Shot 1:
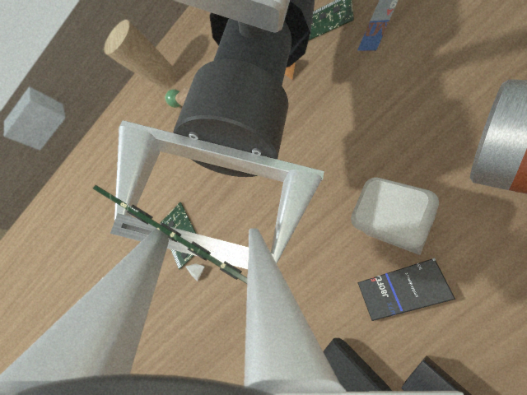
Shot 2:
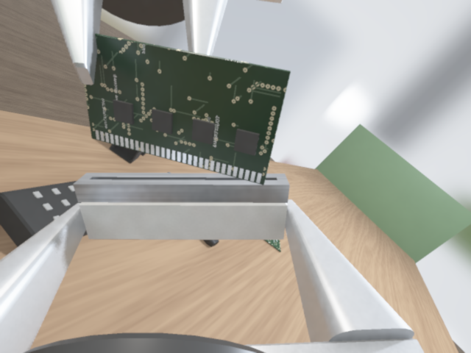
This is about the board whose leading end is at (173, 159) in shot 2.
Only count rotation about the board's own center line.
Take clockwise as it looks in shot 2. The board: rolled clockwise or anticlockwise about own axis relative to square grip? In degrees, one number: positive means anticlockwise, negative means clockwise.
-30
